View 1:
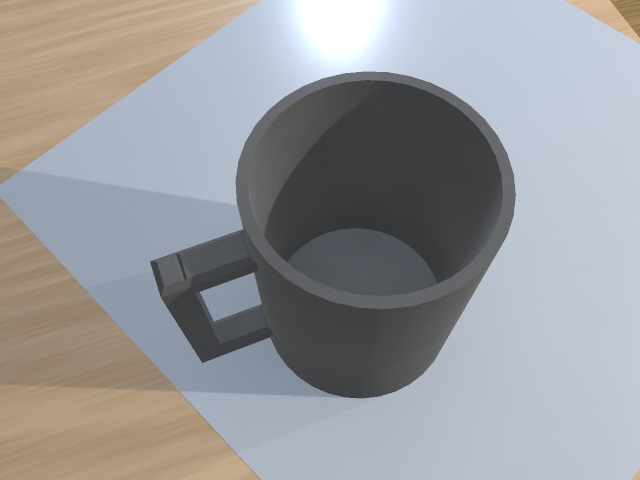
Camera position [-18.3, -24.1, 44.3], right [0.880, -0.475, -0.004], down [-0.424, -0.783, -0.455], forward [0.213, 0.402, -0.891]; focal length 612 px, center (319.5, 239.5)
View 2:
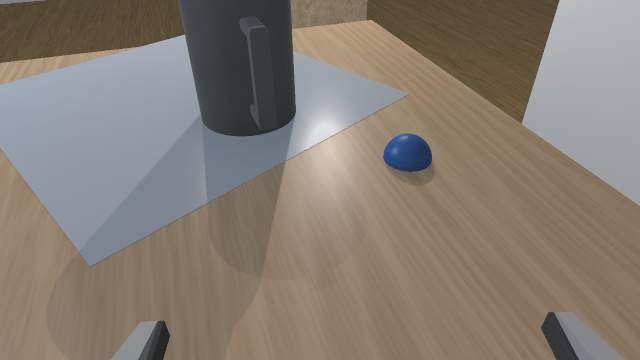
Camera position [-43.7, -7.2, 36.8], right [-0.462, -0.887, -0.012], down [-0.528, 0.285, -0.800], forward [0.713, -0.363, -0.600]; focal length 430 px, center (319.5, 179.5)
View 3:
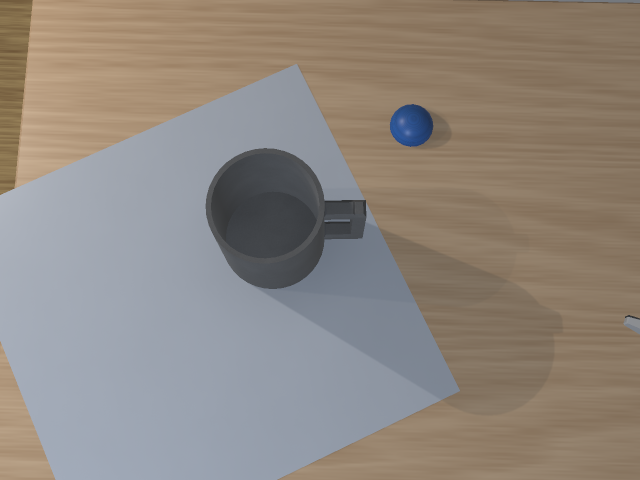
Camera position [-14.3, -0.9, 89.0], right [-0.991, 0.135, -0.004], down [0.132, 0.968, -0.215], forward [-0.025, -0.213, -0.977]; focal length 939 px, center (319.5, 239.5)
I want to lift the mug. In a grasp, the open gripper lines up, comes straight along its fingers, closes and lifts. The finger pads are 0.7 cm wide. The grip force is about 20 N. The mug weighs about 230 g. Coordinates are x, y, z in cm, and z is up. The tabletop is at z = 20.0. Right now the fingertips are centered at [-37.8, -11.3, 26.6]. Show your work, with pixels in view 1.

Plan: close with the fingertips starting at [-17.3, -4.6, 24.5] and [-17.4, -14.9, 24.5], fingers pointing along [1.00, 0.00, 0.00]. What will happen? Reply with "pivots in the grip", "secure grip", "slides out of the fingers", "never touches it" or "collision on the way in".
Open fingertips: [122, 82] and [222, 281]
Their height above the table: 4.5 cm
Way in: a finger hits the mug at [181, 311].
Answer: collision on the way in
